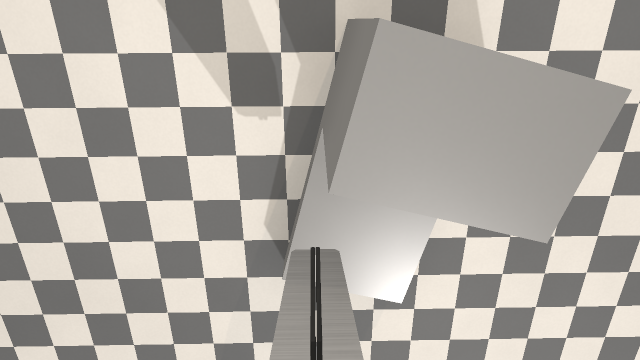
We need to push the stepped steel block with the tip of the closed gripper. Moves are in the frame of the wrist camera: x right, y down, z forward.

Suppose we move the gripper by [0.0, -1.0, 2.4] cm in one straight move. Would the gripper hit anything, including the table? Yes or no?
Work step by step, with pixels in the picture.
Path of the gripper's tip: [315, 259] to [314, 213]
Height above the table: 2.5 cm to -0.1 cm
After 1.5 cm, a finger hits the stepped steel block at [312, 242].
Answer: Yes
